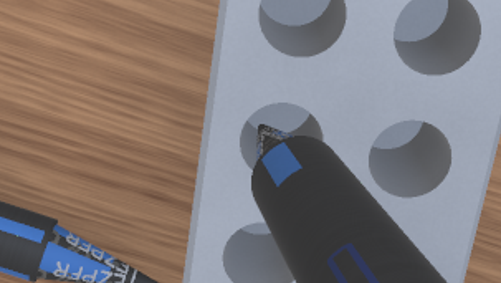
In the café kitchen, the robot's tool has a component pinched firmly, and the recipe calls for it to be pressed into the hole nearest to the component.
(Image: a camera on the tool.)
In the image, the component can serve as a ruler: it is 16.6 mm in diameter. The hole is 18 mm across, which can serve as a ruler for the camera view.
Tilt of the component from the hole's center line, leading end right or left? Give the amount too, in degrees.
left, 11°
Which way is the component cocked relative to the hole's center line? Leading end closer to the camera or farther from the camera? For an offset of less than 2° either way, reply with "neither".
neither
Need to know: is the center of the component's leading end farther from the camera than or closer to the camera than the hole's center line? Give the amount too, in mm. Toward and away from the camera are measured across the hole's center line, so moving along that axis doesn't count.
closer, 4.0 mm
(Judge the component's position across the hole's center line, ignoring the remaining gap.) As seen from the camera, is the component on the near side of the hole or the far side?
near
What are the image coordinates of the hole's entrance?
(281, 142)
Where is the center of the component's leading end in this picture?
(261, 127)
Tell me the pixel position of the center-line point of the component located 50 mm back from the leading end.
(325, 223)
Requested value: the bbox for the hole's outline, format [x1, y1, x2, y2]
[239, 102, 323, 181]
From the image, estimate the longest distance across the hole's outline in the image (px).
84 px
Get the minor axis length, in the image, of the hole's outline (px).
78 px
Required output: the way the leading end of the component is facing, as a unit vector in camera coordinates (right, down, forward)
[-0.19, -0.27, 0.94]
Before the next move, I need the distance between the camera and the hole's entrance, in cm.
18.0 cm
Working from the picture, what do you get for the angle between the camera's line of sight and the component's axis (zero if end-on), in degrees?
21°
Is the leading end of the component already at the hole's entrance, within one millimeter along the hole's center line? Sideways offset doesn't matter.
yes
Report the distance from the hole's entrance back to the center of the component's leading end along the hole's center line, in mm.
0.7 mm
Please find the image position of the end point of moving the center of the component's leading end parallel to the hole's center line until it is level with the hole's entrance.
(261, 126)
